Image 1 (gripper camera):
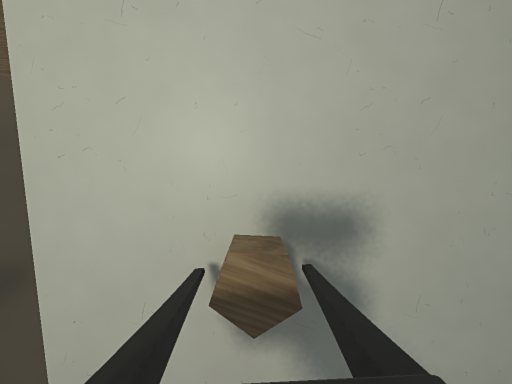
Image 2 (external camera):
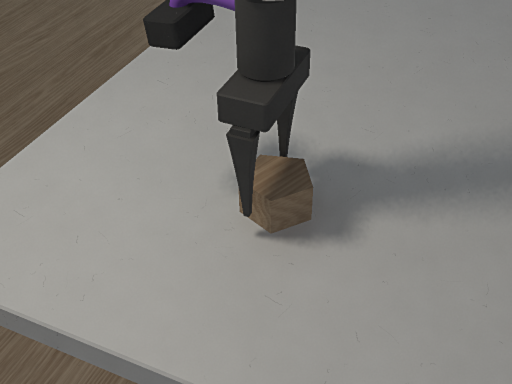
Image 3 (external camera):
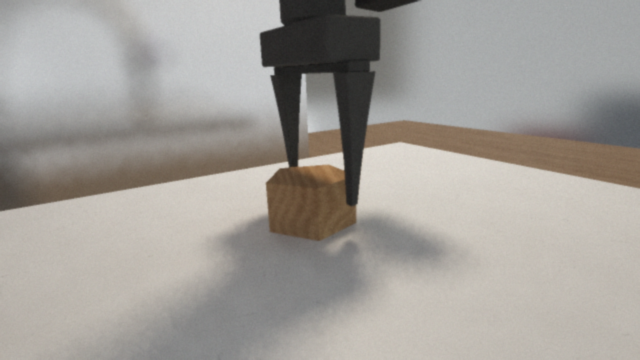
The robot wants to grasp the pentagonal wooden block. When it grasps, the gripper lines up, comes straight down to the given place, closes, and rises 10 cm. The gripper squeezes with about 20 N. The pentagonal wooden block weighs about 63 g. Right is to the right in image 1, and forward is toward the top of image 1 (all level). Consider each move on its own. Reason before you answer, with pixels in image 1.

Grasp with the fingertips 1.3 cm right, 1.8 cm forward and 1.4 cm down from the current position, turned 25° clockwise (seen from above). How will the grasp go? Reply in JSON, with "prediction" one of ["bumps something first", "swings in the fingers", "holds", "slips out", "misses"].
Open fingertips: [228, 222] and [309, 256]
Their height above the table: 0.9 cm
Way in: clear.
The fingers overlap it by 2.8 cm from their tips.
They meet a corner or a slope.
That's too steep for friction to hold.
Answer: {"prediction": "slips out"}

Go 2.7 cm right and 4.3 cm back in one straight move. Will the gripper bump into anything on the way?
Path of the gripper's tip: [253, 268] to [288, 320]
Height above the table: 2.3 cm to 2.3 cm
After 1.3 cm, a finger hits the pentagonal wooden block at [210, 301].
Answer: Yes

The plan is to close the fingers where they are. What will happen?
Open fingertips: [204, 270] and [302, 266]
Their height above the table: 2.3 cm
Way in: clear.
The fingers overlap it by 1.5 cm from their tips.
Width at the pads: 5.3 cm
Once gripped, the pads press on it about 20° from head-on.
Weight: about 63 g
Center of mass: [256, 277], 0.9 cm horizontally from the middle of where it's gripped
The pads can hold that.
Answer: It's held firmly, and lifts cleanly.

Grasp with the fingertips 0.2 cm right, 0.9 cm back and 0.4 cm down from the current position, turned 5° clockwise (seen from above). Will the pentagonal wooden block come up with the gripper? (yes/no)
Open fingertips: [209, 274] and [303, 279]
Their height above the table: 1.9 cm
Way in: clear.
The fingers overlap it by 1.9 cm from their tips.
Width at the pads: 5.9 cm
Once gripped, the pads press on it about 20° from head-on.
Weight: about 63 g
Center of mass: [256, 277], 0.1 cm horizontally from the middle of where it's gripped
The pads can hold that.
Answer: yes

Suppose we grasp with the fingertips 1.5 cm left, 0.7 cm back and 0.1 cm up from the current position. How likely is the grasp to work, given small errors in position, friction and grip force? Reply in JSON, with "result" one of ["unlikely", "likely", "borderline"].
Open fingertips: [185, 280] and [282, 276]
Their height above the table: 2.4 cm
Way in: a finger hits the pentagonal wooden block at [287, 290].
Answer: {"result": "unlikely"}
